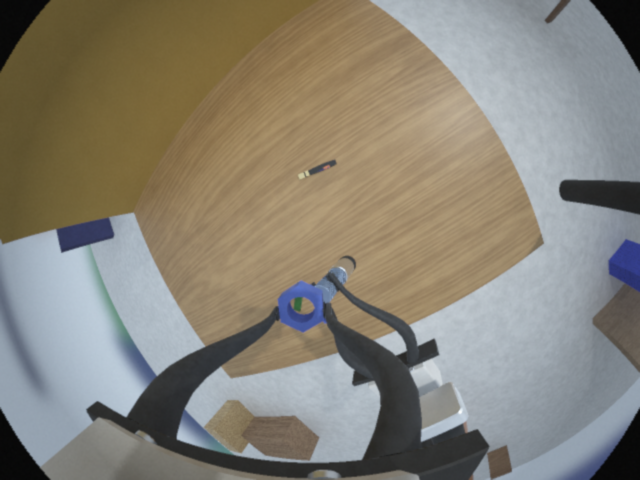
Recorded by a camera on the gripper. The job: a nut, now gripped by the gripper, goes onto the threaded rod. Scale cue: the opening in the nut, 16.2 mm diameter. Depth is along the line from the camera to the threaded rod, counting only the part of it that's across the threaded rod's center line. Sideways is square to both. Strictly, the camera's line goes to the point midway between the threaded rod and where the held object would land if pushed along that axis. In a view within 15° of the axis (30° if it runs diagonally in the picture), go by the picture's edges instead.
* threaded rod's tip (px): [320, 295]
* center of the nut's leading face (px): [303, 302]
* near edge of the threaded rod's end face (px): [326, 289]
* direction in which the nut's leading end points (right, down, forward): [0.04, -0.05, 1.00]
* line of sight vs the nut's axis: 20.1 deg
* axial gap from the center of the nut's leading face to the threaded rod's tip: 16.4 mm
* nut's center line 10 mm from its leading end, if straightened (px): [296, 309]
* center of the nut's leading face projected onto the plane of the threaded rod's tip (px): [312, 293]
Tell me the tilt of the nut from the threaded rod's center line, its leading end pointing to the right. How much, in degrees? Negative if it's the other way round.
-9.0
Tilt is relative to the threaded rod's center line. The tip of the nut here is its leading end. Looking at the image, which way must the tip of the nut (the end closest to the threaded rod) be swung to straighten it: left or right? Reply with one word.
right
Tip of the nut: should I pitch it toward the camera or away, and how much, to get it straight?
Toward, 16.5°
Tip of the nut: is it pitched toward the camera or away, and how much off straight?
Away, 16.5°
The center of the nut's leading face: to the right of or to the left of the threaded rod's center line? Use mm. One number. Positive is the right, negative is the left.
-5.3
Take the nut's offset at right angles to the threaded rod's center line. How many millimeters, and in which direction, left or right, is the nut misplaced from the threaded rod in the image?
5.3 mm, left
